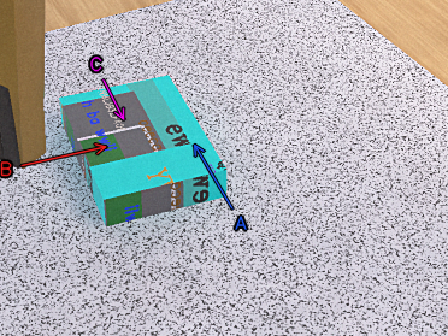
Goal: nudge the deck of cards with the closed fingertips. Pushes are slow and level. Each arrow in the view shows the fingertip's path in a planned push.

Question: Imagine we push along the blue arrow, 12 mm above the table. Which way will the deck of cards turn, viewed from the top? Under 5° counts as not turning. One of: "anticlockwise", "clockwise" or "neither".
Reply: anticlockwise
